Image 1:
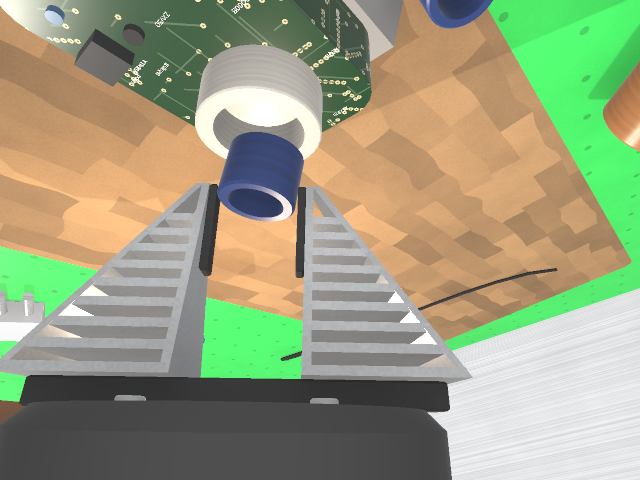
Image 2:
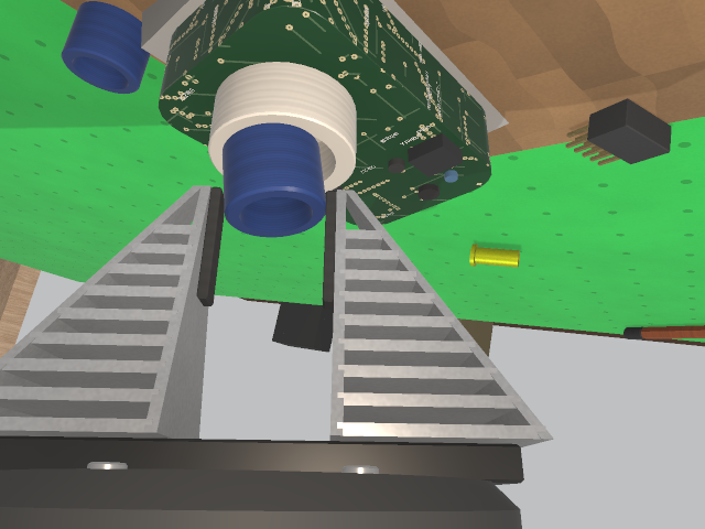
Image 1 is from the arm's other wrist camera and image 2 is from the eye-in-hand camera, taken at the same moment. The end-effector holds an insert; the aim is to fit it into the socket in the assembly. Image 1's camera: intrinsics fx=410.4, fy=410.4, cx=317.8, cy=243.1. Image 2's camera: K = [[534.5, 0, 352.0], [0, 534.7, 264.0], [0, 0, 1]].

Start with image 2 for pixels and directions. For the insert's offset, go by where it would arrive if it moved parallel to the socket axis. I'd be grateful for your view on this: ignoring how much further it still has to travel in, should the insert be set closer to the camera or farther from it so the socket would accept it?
farther
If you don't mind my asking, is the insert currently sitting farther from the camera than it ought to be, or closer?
closer
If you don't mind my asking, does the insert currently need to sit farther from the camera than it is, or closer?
farther
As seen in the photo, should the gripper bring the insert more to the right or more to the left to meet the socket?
It should bring it more to the right.
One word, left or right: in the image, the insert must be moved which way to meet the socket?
right
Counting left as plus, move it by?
-3 mm
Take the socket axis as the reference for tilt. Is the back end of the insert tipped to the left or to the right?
right
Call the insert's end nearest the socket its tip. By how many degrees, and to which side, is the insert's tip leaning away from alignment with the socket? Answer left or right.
8 degrees, left
